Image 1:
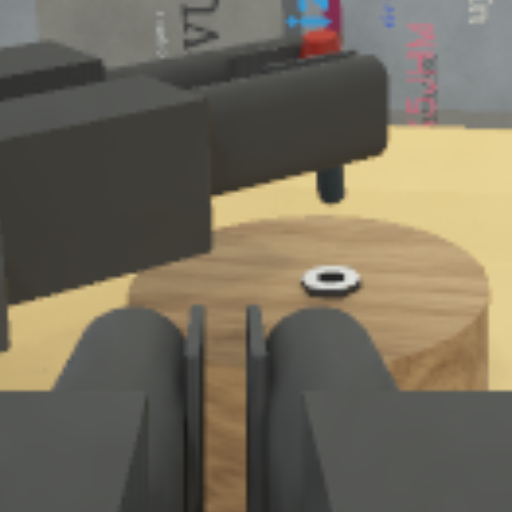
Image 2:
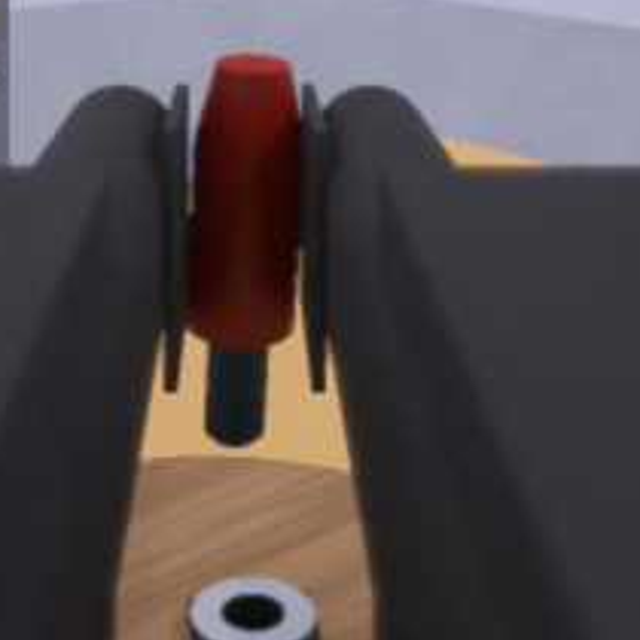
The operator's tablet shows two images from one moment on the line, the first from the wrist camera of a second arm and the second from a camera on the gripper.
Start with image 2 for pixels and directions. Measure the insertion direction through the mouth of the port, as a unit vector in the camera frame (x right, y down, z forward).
[-0.02, 0.99, 0.15]
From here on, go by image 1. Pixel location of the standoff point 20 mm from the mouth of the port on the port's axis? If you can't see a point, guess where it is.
(328, 185)
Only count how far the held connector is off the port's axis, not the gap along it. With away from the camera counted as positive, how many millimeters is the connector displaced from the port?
3.1 mm
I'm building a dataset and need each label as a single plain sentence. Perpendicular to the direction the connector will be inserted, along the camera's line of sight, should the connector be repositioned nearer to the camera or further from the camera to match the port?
It should be repositioned nearer to the camera.
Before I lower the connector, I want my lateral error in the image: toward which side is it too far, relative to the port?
The right.
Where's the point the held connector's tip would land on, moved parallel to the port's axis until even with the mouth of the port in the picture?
(333, 271)
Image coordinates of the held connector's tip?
(331, 200)
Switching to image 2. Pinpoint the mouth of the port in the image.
(252, 612)
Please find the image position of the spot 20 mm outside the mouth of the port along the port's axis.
(257, 401)
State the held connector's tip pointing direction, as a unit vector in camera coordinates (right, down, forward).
[-0.05, 0.97, 0.22]
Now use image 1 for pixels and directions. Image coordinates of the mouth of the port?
(330, 277)
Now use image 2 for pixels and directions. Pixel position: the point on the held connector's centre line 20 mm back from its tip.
(244, 227)
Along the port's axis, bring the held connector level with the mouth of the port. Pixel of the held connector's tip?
(230, 597)
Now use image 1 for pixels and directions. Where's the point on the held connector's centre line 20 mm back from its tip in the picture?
(325, 107)
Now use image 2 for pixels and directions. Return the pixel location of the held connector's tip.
(233, 436)
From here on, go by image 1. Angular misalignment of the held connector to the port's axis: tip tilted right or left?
right
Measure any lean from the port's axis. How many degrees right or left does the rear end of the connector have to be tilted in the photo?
2° right.
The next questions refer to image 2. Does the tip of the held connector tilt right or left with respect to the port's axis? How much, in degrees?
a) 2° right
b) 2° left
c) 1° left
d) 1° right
b
